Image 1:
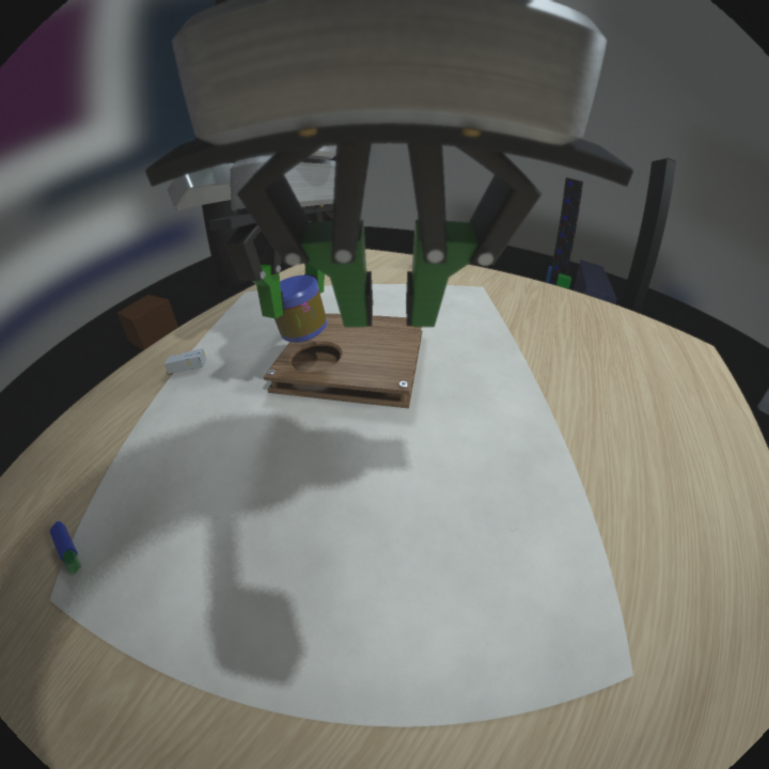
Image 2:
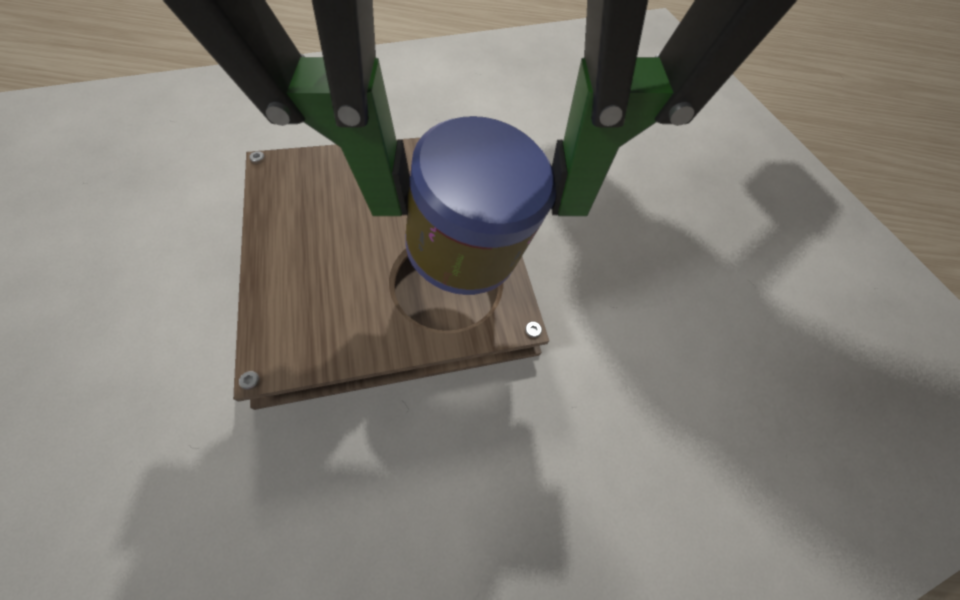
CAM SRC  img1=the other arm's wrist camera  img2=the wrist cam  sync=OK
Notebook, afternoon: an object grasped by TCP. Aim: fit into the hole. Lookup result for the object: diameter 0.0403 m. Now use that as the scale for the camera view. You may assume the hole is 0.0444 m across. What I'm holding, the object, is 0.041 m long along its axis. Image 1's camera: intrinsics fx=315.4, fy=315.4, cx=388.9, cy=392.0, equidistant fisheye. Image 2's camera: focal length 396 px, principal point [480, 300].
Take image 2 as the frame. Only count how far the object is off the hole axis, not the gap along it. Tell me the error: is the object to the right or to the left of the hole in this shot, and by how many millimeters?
To the right, 5 millimeters
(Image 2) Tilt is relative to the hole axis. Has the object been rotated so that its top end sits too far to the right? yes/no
yes
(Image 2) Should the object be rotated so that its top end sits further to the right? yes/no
no
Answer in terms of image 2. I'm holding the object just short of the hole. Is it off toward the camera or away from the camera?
It's off toward the camera.
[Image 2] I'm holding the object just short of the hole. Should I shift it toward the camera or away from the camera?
I should shift it away from the camera.
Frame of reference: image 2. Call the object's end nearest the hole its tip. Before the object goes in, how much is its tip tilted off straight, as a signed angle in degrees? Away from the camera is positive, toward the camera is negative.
+3.0°
